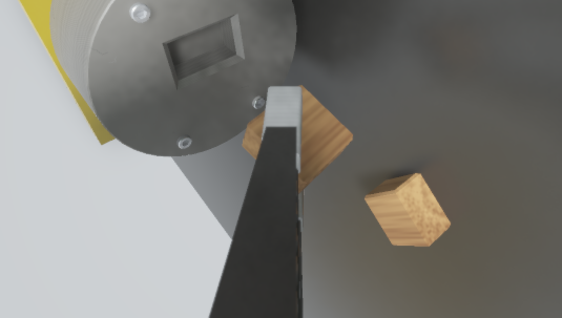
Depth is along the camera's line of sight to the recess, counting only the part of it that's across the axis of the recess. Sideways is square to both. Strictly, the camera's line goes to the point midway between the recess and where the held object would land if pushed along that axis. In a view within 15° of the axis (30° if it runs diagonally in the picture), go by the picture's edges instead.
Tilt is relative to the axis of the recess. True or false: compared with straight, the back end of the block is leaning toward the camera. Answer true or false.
false

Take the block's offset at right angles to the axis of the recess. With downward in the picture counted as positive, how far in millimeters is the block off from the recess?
+1.8 mm

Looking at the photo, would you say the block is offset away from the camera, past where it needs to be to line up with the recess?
Yes

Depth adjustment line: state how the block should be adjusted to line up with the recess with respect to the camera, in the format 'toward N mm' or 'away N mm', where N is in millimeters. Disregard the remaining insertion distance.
toward 2.8 mm

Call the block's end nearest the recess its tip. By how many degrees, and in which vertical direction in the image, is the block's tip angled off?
4° up

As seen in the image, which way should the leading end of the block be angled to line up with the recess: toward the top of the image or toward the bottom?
bottom
